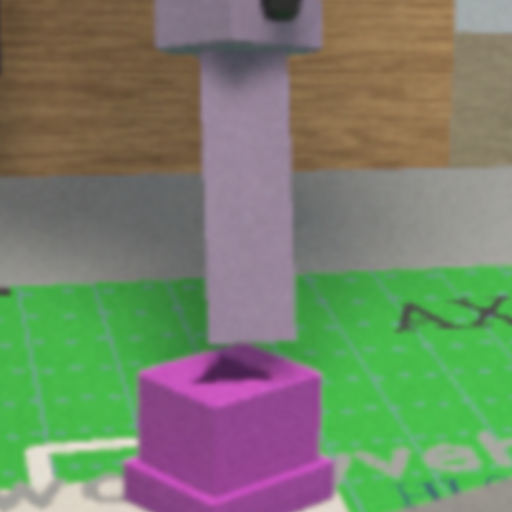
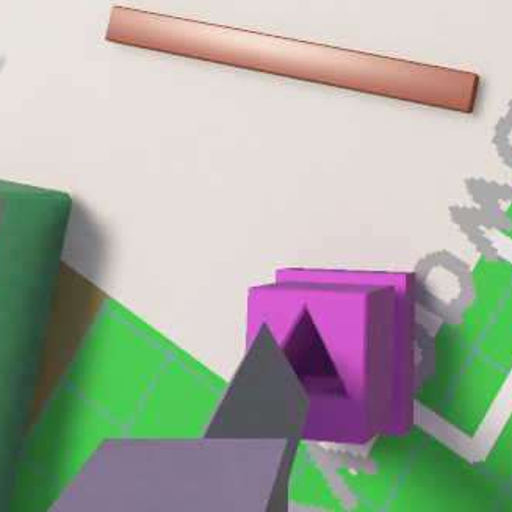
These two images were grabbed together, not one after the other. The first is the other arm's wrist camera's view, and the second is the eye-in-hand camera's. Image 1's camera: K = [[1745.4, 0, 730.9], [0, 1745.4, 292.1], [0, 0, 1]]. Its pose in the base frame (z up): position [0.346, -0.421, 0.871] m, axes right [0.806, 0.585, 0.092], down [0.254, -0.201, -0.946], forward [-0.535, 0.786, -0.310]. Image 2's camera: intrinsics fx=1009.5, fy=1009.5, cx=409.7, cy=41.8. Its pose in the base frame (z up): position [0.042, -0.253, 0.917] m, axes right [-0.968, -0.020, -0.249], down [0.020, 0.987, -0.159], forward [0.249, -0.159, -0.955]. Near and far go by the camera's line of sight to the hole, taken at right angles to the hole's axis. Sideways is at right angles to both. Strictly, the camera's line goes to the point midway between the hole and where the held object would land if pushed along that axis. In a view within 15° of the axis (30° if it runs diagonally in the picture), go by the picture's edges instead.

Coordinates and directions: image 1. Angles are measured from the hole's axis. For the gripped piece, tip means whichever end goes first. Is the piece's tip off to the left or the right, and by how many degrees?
The right, 2°
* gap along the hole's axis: 7.0 mm
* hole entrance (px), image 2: x=303, y=364
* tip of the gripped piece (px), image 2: x=264, y=373

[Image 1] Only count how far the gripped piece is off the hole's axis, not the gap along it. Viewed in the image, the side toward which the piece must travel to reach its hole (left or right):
Left

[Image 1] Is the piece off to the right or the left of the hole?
It's off to the right.
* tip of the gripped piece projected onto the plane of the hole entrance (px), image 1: x=248, y=376
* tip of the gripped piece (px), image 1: x=248, y=340
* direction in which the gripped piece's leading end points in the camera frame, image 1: [0.02, 1.00, 0.04]

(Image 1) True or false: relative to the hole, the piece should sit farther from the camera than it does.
True

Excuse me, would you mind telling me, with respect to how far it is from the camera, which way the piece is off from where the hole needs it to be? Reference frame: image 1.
Too near the camera
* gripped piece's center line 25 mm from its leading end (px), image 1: x=244, y=203
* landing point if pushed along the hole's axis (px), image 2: x=280, y=367
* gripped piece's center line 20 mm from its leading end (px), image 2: x=244, y=419

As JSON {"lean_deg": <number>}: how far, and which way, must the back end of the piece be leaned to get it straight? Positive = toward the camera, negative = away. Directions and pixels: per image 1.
{"lean_deg": 17}

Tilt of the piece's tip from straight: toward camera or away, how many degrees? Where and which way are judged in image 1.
Toward, 17°
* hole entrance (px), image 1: x=230, y=371
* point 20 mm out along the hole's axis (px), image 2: x=257, y=383
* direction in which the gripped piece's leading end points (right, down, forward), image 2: [0.00, 0.00, 1.00]

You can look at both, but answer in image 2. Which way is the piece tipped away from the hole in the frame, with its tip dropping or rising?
rising

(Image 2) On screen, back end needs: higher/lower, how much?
Higher, 14°
